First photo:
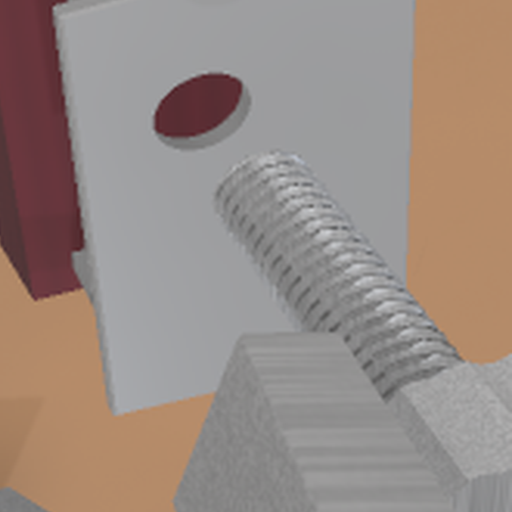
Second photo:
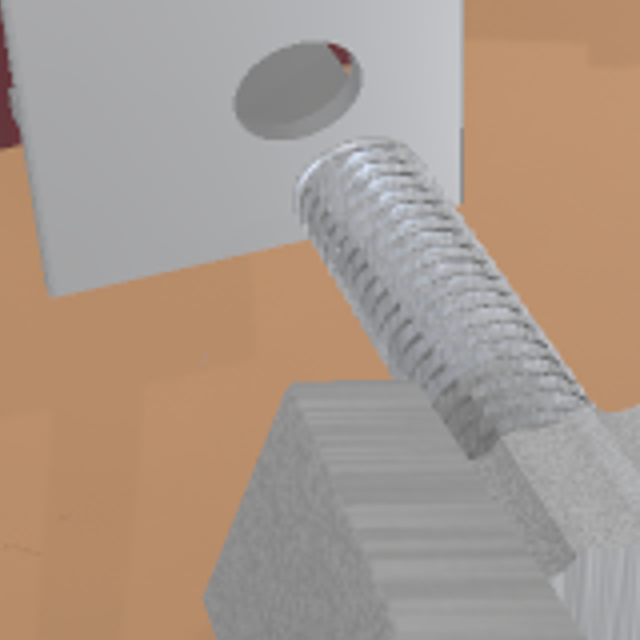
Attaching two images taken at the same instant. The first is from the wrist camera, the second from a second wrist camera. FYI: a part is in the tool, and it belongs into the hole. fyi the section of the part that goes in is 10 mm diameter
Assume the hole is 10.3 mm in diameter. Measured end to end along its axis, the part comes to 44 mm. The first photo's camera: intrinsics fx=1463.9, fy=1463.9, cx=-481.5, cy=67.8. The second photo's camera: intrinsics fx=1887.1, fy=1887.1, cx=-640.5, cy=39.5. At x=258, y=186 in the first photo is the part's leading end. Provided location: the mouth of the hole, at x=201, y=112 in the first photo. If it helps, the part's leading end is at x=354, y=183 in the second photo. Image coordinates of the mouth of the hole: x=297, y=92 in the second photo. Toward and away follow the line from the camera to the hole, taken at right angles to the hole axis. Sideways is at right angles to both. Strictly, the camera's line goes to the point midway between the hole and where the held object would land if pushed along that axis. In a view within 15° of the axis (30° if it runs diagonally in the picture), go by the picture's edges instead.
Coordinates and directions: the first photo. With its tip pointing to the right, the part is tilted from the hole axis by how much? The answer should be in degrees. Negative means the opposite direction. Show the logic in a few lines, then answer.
Tip at x=258, y=186
30 mm back along its center line: x=426, y=412
If it were straight, that would be at x=419, y=413
The difference has a component of 6.9 px to the right
At about 12.86 px/mm, that's 6.9 / 12.86 = 0.5 mm
Its tail end leans asin(0.5 / 30) = 1° that way, so its tip points to the left
Final answer: -1
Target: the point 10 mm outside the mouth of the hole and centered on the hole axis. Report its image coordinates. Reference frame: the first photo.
x=242, y=170
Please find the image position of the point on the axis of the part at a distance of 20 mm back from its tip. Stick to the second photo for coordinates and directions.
x=473, y=366
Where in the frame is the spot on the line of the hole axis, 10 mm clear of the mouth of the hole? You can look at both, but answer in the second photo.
x=349, y=167
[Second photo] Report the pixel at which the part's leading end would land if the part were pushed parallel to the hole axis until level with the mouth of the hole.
x=290, y=89
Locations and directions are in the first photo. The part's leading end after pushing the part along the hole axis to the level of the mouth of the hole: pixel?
x=207, y=114
